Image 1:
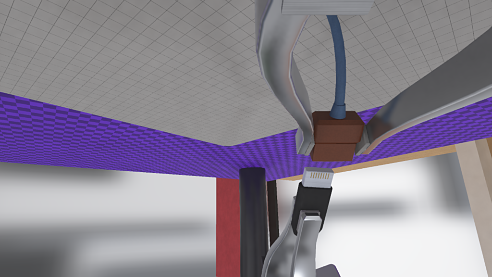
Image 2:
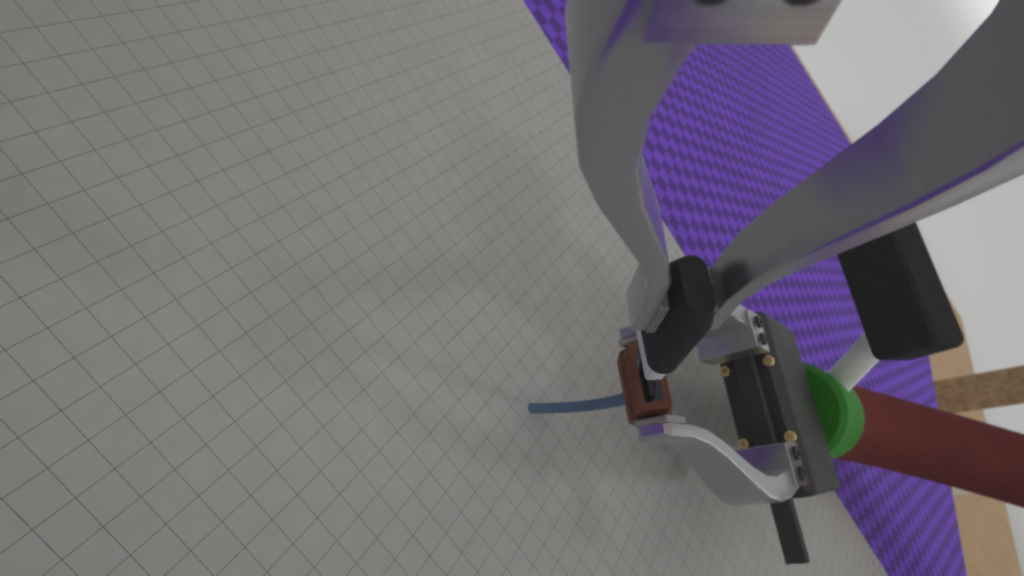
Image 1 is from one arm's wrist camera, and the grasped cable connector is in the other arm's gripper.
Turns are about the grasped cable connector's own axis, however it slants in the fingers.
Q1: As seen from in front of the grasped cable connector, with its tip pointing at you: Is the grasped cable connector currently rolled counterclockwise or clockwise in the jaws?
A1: clockwise

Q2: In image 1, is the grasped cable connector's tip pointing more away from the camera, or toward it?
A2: toward

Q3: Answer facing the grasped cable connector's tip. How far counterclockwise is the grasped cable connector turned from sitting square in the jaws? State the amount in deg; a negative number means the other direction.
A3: -3

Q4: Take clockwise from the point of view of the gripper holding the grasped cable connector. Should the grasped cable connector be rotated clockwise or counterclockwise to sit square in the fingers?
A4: clockwise
